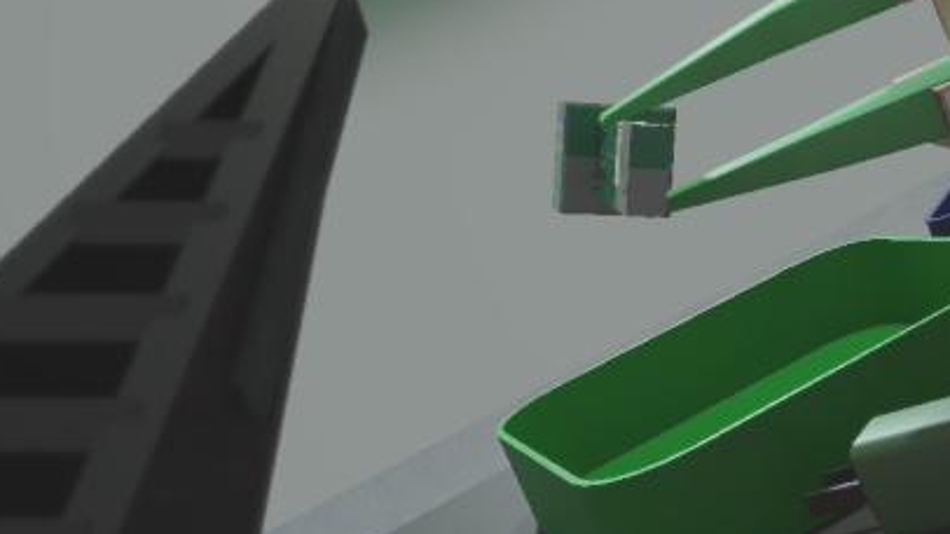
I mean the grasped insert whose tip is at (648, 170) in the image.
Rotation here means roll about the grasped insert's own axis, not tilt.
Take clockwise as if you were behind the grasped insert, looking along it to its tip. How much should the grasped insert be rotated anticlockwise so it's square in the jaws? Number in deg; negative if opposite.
-27

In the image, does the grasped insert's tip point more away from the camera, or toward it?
toward
